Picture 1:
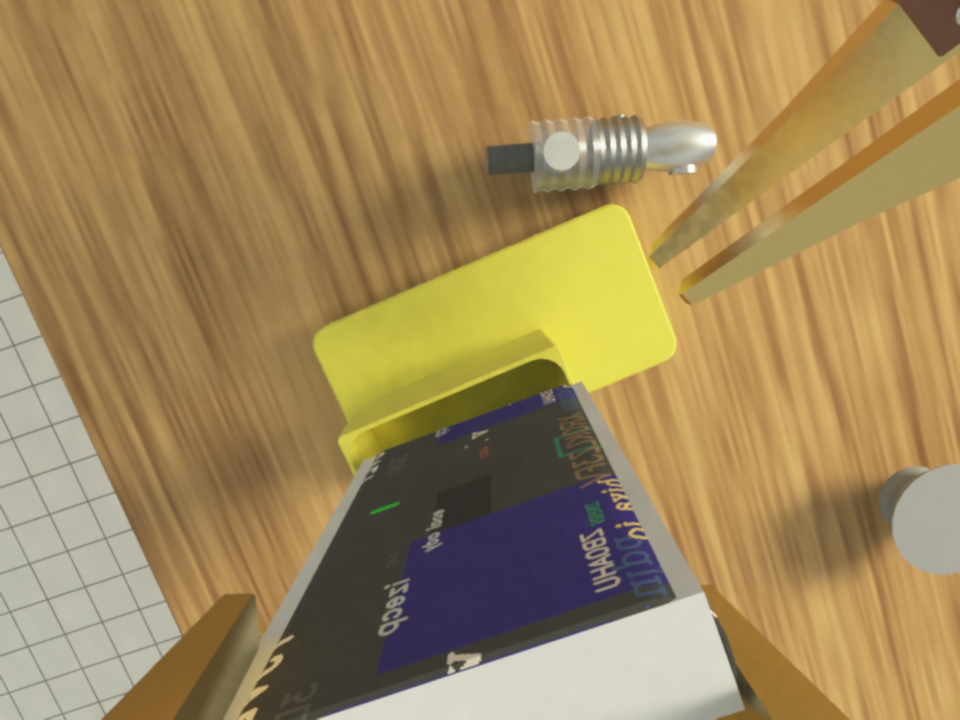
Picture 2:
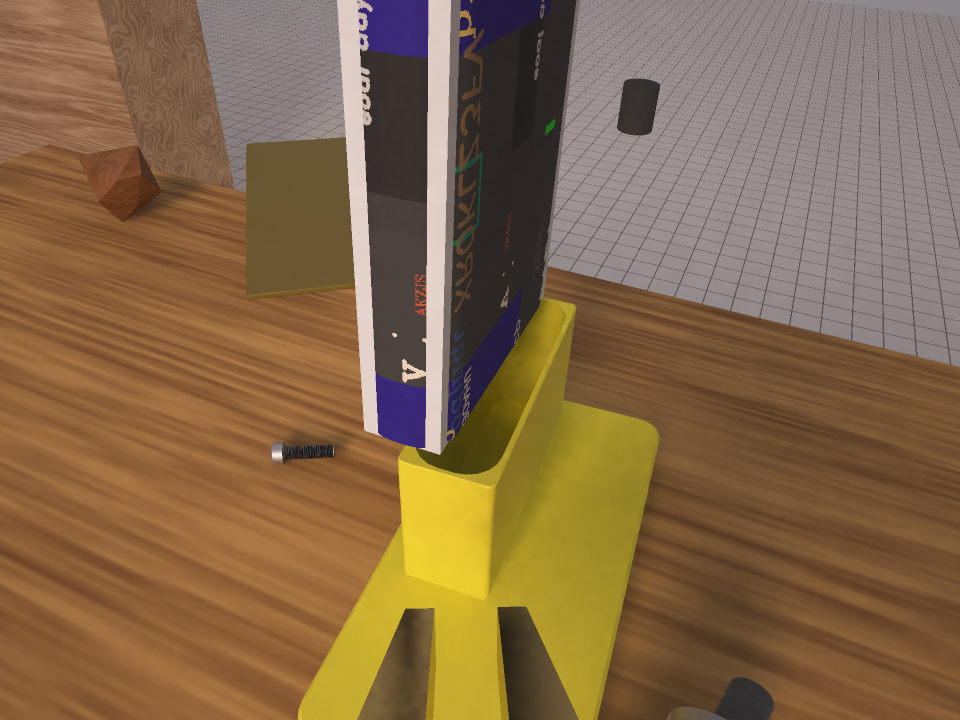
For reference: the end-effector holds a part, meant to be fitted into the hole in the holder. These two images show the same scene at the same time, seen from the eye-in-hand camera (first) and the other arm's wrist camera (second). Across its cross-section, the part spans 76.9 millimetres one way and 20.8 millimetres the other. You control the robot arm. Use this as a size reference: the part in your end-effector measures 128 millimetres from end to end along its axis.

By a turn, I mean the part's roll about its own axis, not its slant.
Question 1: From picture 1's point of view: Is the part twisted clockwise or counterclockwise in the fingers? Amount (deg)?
21° counterclockwise
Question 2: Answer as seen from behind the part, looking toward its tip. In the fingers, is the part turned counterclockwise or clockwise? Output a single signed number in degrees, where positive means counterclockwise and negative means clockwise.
21
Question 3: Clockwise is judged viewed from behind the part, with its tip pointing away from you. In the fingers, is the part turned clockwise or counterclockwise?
Counterclockwise
